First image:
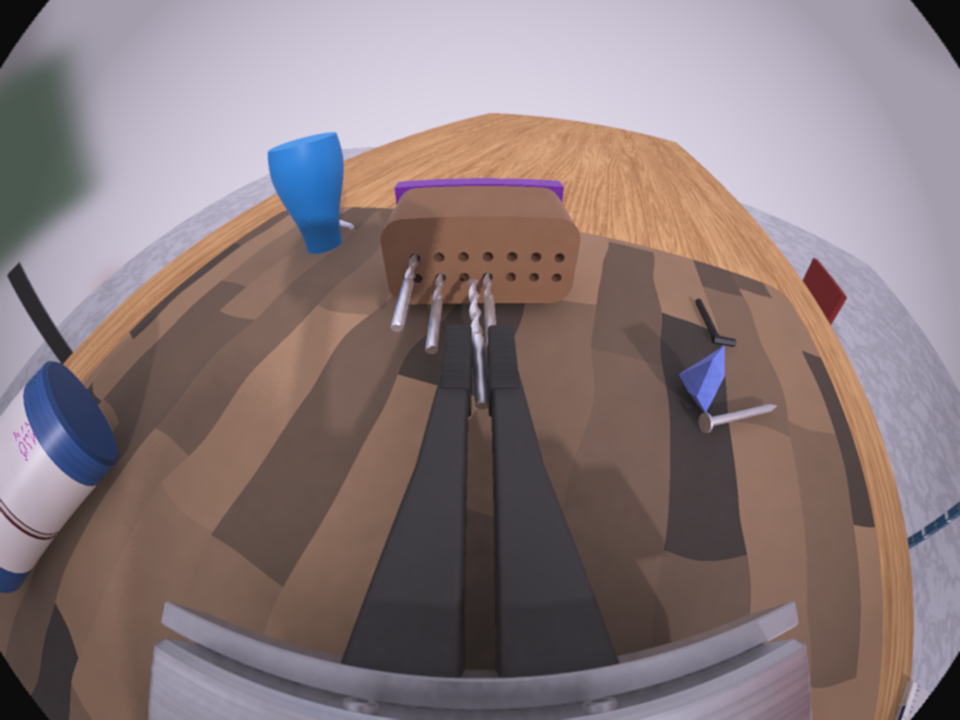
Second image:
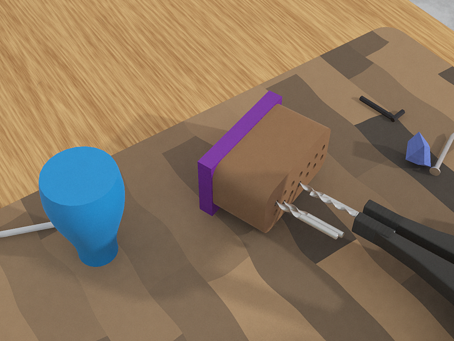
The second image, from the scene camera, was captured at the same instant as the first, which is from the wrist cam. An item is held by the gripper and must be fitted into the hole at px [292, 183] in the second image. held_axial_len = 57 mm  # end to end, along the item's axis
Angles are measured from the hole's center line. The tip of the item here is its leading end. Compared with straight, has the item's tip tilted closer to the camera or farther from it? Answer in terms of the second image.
Closer to the camera.
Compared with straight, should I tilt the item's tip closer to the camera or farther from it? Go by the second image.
Farther from the camera.
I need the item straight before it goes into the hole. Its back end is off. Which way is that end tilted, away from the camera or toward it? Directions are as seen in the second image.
Away from the camera.
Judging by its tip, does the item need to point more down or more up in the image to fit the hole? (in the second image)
up
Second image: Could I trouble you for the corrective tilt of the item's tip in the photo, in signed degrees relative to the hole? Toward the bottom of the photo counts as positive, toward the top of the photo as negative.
-2°
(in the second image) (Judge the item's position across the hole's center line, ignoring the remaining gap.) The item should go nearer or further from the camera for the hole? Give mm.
Nearer, 5.6 mm.
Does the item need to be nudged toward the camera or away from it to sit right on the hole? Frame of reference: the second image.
Toward it
